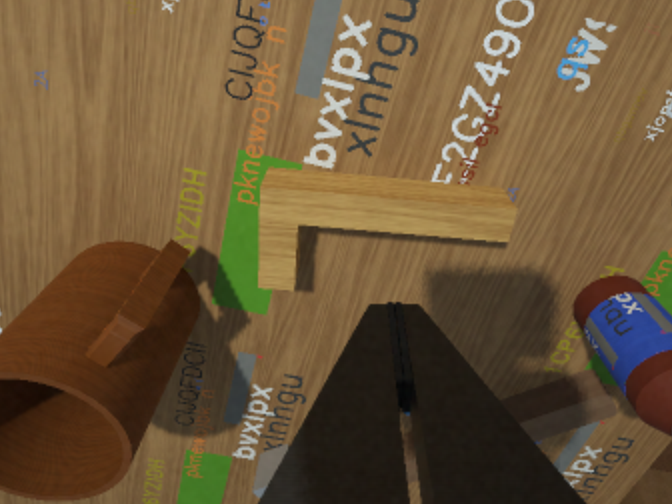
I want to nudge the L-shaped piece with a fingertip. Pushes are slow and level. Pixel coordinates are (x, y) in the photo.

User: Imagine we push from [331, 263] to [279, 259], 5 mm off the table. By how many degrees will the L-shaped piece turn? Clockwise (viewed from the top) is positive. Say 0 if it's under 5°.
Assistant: 13
